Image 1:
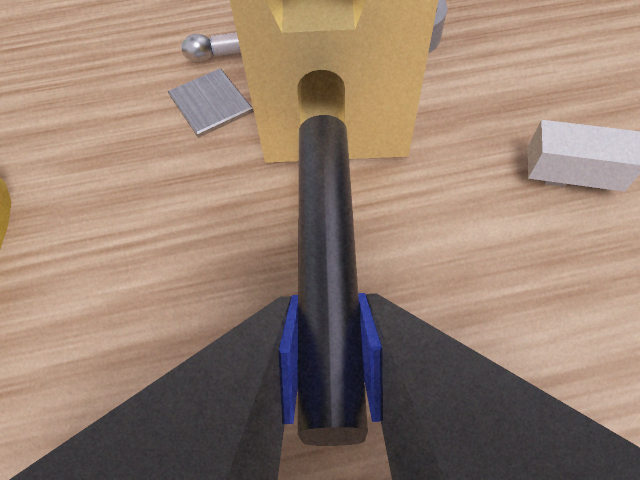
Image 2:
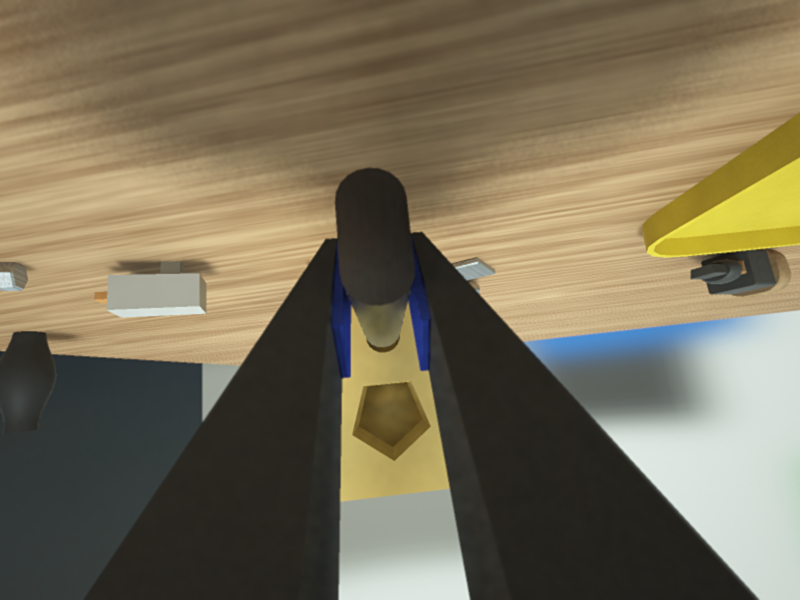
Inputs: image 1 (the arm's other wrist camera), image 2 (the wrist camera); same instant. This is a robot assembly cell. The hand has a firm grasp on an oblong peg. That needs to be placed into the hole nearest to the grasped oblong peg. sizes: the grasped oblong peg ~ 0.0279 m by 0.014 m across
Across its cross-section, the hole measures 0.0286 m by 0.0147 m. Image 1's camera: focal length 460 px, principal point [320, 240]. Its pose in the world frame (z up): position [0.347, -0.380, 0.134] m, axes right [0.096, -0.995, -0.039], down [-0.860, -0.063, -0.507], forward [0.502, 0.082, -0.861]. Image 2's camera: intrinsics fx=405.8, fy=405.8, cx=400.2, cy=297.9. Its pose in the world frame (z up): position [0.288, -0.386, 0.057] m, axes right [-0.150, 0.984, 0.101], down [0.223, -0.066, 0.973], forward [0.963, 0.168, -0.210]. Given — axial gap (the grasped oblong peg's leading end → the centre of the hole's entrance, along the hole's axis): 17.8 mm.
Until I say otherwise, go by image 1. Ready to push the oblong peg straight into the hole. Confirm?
Yes. It's lined up and straight, so guide it straight in.

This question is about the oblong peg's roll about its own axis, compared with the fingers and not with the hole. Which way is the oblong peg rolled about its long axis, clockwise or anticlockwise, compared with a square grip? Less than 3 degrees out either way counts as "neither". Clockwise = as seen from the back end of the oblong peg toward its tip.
neither
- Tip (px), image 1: [323, 149]
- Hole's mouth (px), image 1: [321, 106]
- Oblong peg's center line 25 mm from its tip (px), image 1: [325, 218]
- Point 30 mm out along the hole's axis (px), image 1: [324, 181]
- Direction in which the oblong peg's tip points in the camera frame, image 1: [-0.02, -0.86, 0.51]
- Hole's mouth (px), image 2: [381, 319]
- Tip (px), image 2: [380, 310]
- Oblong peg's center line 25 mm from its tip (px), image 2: [379, 296]
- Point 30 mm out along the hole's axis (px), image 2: [380, 305]
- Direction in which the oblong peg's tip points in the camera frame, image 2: [-0.03, 0.21, 0.98]
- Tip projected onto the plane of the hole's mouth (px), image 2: [381, 318]
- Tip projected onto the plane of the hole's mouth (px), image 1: [322, 107]

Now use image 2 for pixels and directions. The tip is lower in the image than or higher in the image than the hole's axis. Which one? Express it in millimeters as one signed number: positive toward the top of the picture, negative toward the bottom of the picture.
0.2
